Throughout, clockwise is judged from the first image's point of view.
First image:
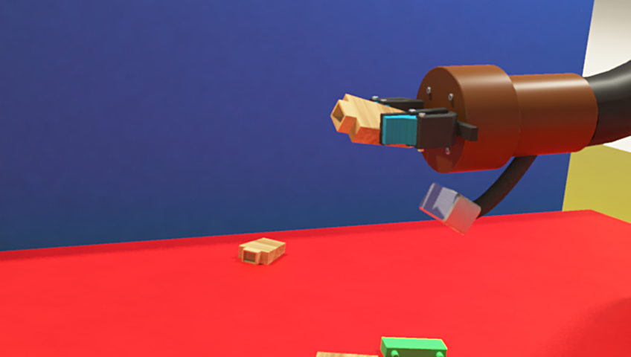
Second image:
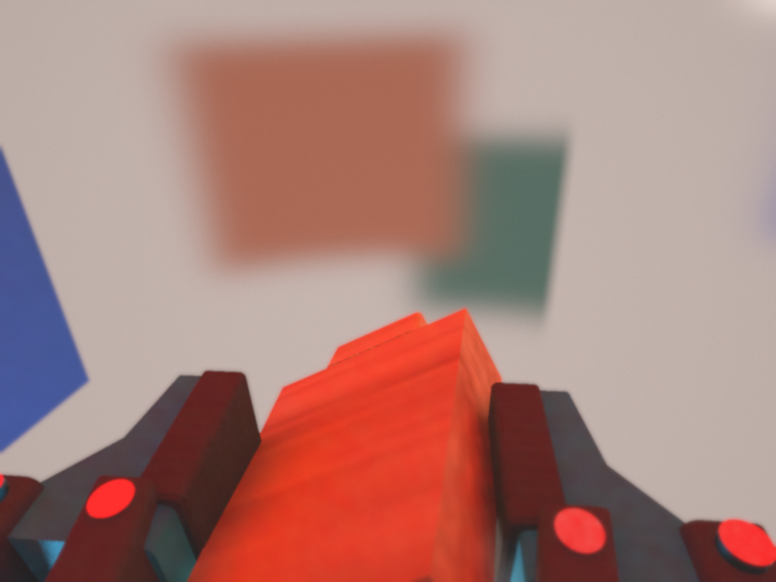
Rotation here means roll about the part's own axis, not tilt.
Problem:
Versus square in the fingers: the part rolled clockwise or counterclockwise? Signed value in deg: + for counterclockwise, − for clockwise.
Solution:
-28
